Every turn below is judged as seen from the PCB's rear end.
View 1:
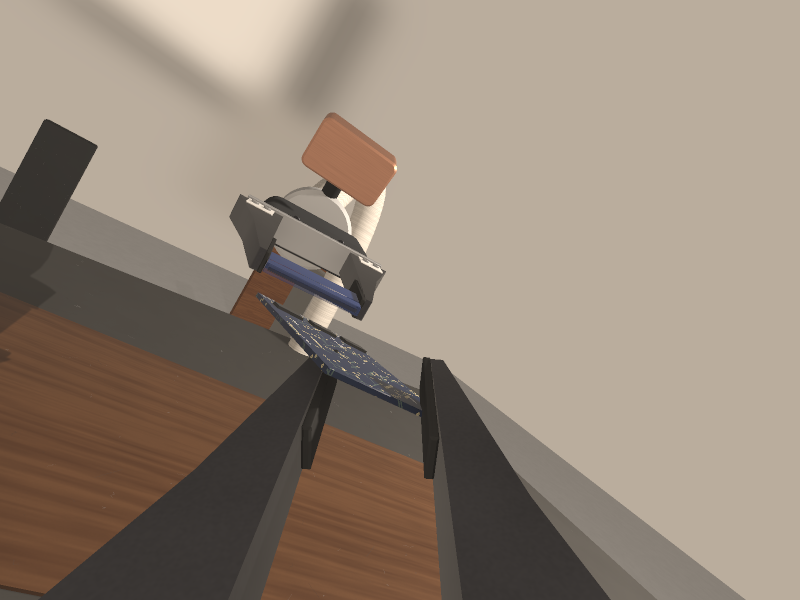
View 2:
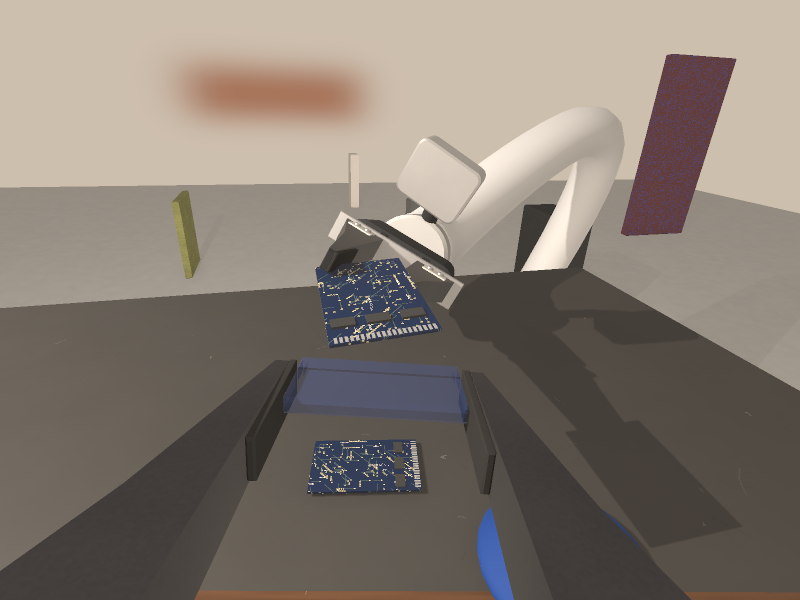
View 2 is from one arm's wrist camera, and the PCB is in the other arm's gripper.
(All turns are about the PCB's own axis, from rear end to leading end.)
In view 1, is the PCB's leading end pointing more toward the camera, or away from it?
away

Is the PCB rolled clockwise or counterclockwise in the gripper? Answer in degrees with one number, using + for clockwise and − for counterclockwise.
30.5

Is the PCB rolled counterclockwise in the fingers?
no
